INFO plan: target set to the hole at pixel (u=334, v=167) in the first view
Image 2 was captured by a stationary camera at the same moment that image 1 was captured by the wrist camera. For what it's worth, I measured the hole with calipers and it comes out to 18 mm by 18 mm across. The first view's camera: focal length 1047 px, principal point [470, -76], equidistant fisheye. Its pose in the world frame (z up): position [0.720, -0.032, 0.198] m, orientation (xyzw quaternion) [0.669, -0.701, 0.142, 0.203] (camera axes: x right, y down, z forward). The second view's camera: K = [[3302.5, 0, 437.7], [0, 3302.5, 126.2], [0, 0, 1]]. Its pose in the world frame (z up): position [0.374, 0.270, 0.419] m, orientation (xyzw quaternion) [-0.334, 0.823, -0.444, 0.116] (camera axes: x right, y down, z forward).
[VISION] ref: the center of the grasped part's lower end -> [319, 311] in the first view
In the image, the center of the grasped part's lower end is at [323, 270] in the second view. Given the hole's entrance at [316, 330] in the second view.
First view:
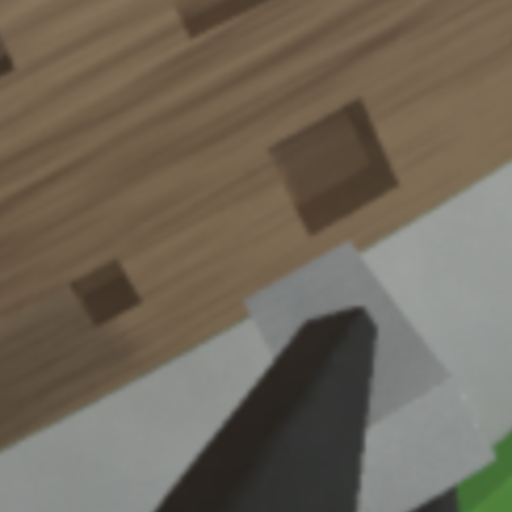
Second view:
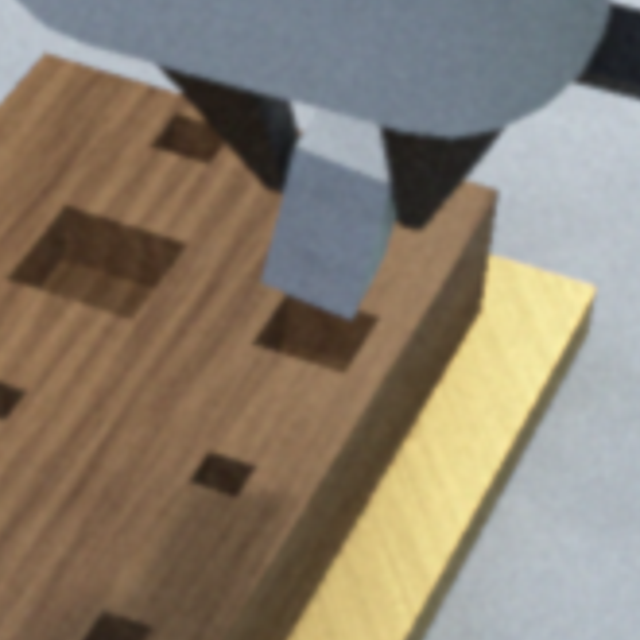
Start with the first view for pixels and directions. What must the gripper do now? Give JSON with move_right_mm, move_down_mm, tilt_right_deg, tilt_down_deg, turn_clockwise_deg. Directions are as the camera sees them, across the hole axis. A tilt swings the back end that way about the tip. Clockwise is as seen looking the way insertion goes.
{"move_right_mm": 13.5, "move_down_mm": -11.5, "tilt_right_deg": 1, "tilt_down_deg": -10, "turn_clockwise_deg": 2}
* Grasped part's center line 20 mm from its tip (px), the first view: [373, 395]
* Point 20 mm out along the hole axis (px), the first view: [383, 205]
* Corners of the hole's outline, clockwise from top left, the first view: [265, 148], [360, 96], [399, 185], [309, 237]
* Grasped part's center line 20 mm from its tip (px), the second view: [345, 188]
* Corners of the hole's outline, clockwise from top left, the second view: [289, 288], [380, 317], [344, 374], [251, 344]
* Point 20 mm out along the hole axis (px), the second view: [326, 243]
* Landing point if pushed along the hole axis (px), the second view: [309, 394]
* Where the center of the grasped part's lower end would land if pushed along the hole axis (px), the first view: [260, 244]
